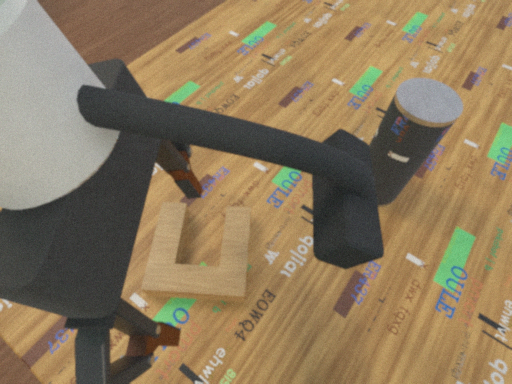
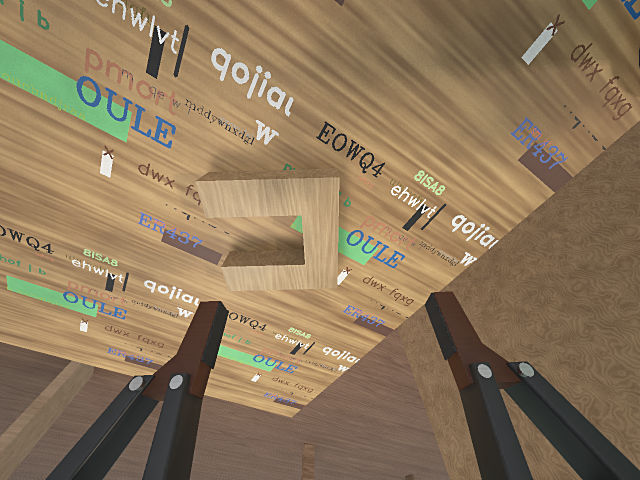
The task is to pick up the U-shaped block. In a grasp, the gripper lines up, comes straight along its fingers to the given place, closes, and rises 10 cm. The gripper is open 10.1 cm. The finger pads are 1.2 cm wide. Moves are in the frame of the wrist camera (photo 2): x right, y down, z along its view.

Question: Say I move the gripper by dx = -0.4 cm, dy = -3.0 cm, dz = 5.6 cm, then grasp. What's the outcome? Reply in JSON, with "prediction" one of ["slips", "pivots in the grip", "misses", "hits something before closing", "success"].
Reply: {"prediction": "success"}

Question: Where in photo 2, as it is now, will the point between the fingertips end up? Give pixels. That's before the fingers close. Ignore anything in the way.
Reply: (319, 241)

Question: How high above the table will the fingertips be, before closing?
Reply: 2.0 cm

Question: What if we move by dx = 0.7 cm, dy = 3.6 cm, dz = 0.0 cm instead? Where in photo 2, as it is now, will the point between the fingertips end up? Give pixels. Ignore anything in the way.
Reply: (339, 375)

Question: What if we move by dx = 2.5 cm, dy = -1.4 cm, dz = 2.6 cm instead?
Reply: (365, 267)

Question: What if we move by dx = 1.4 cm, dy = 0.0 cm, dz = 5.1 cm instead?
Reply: (344, 283)

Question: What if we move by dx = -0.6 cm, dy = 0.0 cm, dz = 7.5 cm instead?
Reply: (316, 278)

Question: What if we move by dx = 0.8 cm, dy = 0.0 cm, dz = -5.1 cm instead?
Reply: (358, 352)

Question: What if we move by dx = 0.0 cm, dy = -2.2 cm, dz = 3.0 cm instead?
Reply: (324, 254)

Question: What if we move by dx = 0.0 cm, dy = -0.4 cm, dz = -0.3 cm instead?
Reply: (327, 295)

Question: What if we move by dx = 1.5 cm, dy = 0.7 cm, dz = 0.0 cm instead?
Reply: (356, 316)
